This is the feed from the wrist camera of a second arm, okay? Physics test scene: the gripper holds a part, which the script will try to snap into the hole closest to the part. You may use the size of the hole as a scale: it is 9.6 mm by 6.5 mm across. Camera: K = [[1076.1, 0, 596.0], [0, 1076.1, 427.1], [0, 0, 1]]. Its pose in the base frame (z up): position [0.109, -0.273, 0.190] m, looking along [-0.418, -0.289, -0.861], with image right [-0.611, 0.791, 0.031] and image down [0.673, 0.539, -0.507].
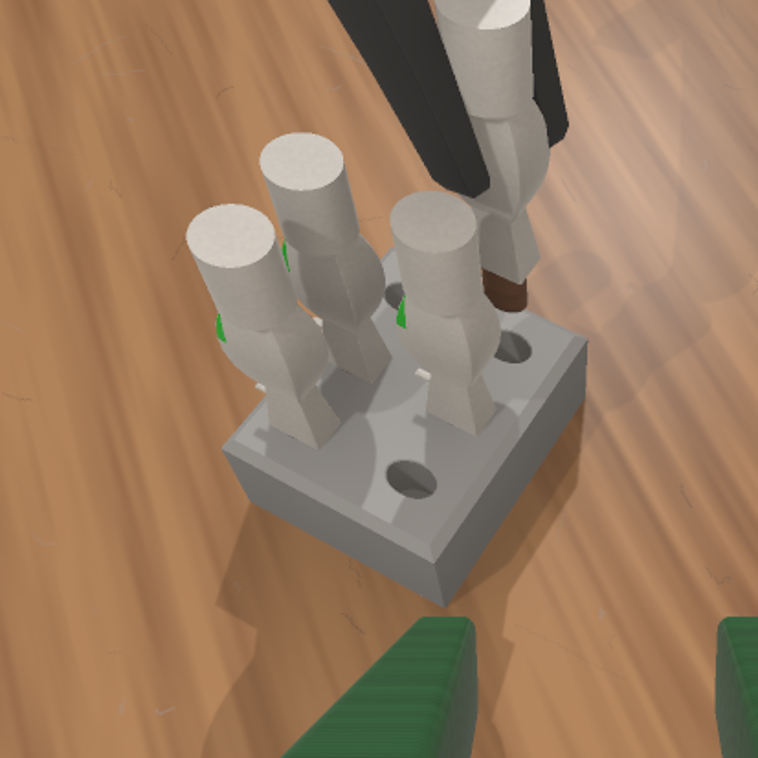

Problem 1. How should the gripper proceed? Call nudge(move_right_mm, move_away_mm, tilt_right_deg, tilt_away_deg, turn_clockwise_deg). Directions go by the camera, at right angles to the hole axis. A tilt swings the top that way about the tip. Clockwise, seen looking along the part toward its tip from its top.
nudge(-0.3, 0.4, 0, 0, 0)
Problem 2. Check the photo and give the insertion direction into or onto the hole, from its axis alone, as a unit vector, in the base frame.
[0.00, 0.00, -1.00]
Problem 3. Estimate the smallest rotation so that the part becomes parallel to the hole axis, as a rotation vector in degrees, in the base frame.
[0, 0, 0]
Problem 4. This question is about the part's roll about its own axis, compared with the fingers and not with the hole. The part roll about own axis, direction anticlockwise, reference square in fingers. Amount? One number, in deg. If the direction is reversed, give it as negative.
17
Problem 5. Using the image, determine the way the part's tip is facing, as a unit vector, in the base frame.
[0.00, 0.01, -1.00]
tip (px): (505, 299)
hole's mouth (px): (507, 346)
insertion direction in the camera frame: [-0.03, 0.51, 0.86]
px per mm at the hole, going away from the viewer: 4.4
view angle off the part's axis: 38°
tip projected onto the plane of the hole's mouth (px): (509, 347)
